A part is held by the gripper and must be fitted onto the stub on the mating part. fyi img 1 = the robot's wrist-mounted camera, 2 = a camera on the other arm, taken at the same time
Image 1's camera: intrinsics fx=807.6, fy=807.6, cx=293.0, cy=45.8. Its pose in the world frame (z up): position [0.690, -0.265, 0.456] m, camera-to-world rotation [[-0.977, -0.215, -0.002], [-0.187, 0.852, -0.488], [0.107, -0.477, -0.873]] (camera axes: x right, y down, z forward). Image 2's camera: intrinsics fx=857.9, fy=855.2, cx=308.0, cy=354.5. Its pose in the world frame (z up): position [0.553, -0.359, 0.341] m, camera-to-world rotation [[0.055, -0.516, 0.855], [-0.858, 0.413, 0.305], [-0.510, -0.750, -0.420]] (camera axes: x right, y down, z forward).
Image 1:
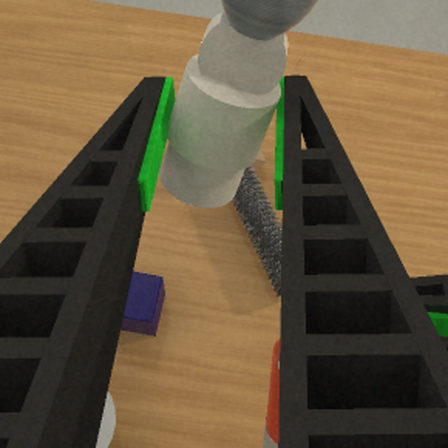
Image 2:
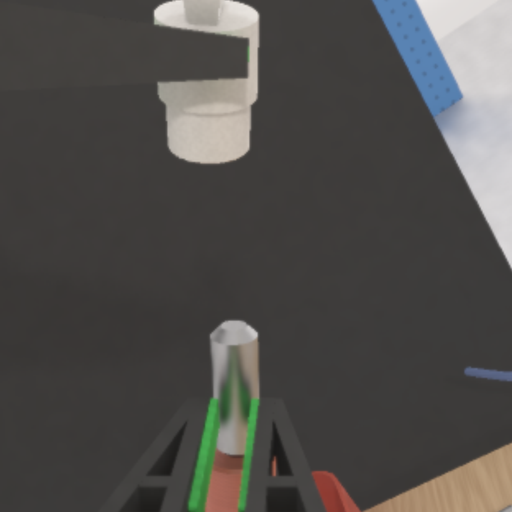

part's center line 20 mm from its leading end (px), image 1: (229, 92)
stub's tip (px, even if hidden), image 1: (312, 271)
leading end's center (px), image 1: (197, 181)
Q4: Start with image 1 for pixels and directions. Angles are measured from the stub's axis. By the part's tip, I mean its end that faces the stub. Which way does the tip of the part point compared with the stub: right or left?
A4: Left
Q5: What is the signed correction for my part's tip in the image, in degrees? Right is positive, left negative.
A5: 14°
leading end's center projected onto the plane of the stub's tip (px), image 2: (215, 278)
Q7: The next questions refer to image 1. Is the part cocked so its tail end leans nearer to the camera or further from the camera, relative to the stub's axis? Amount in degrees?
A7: 3° further
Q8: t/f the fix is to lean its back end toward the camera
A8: true
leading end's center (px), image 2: (209, 145)
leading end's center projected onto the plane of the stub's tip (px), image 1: (195, 280)
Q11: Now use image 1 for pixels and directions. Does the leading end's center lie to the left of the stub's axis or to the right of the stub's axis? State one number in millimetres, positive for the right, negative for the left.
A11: -23.2
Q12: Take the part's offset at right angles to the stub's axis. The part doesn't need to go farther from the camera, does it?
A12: Yes, it does.
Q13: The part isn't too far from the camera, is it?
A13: No, it isn't.
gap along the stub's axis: 25.0 mm
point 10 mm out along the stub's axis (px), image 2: (231, 268)
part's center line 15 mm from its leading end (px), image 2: (207, 62)
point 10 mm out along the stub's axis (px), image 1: (317, 234)
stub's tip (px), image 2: (233, 325)
